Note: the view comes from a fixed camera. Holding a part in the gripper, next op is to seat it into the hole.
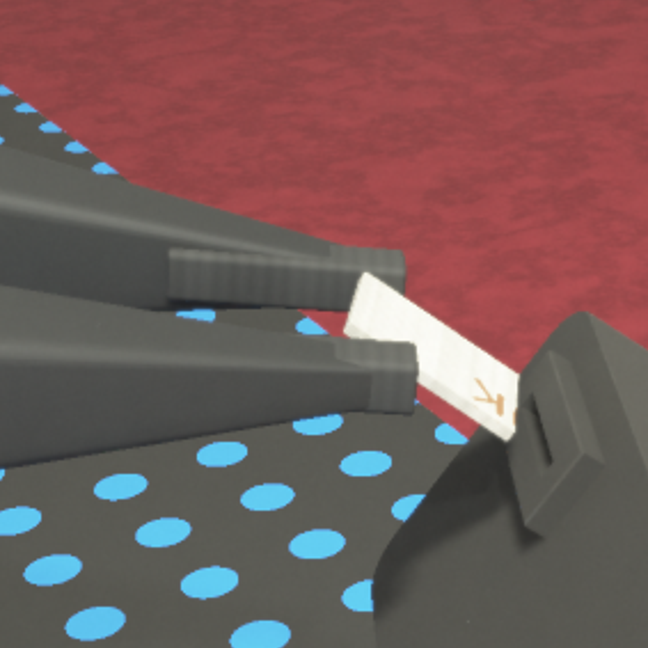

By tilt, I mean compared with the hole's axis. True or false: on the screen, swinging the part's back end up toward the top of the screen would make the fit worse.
True

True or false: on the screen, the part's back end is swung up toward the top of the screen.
True

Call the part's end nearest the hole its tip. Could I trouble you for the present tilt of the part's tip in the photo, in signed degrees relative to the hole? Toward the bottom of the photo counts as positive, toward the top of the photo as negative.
+3°

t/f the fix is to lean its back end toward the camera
true

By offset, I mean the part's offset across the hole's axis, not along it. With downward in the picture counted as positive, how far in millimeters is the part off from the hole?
-2 mm

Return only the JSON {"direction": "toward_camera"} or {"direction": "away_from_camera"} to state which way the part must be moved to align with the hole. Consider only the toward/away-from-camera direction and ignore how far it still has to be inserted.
{"direction": "toward_camera"}
